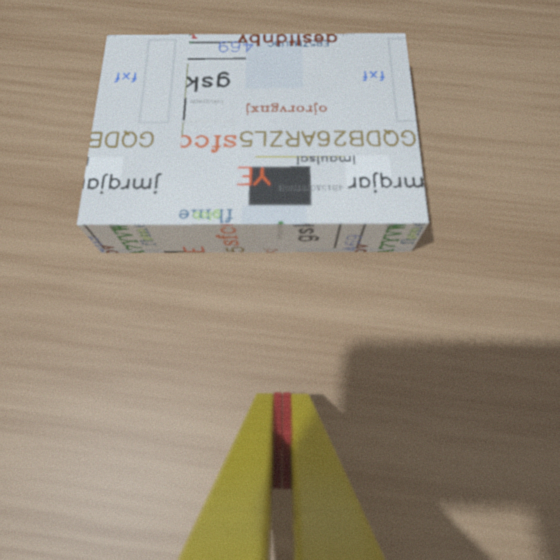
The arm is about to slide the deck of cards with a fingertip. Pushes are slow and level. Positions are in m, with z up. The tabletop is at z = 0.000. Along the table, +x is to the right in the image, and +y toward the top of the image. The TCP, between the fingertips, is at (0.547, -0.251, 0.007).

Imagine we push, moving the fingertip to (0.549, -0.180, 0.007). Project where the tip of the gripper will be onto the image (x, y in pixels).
(291, 147)

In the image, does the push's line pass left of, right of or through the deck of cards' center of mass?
Right of it

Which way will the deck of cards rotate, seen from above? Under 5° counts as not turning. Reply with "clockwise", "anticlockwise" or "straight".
anticlockwise

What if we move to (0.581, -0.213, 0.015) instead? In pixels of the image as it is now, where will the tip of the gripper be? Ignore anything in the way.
(430, 245)
